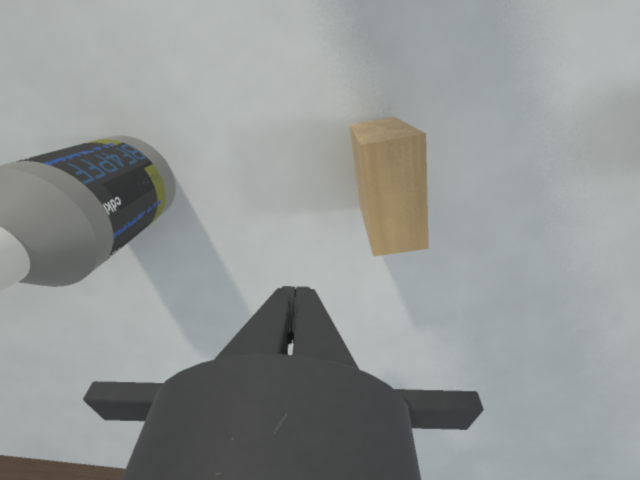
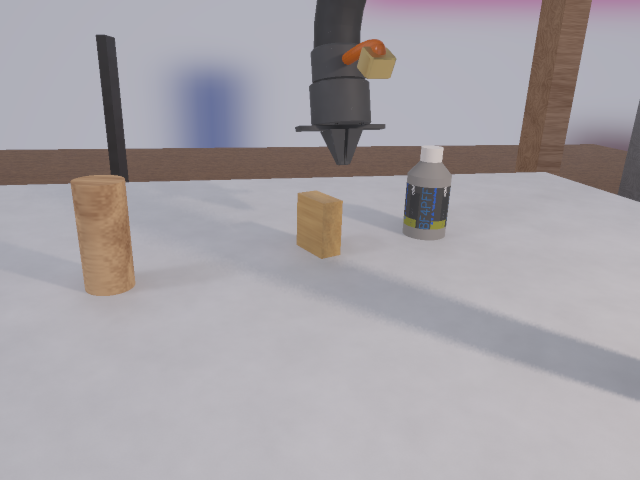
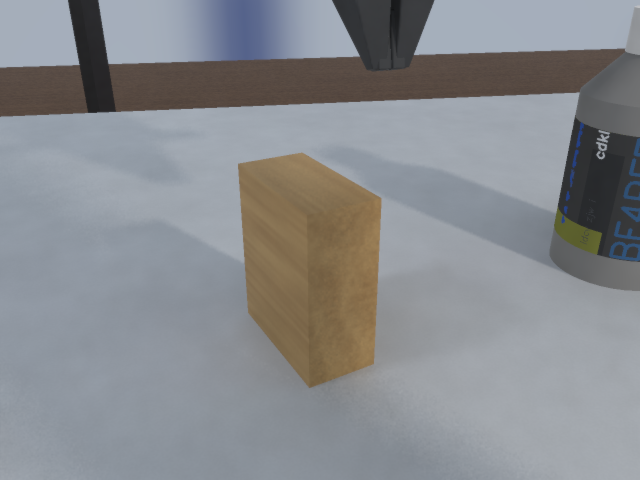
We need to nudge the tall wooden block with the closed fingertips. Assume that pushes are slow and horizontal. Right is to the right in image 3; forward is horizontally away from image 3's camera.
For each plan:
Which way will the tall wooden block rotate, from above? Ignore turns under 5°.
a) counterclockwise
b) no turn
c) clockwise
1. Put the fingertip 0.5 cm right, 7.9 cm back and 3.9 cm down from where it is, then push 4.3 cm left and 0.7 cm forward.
c
